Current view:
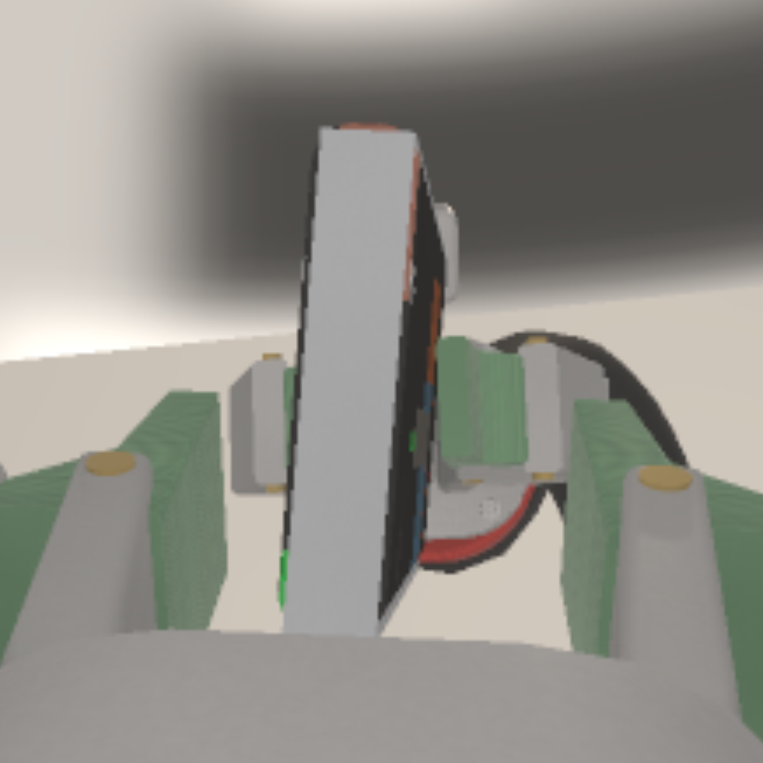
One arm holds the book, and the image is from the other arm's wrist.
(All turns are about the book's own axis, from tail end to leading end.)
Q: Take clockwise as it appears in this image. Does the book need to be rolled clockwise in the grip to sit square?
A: no
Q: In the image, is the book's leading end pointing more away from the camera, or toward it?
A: toward
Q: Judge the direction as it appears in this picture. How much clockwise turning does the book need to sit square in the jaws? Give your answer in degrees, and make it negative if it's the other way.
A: -7
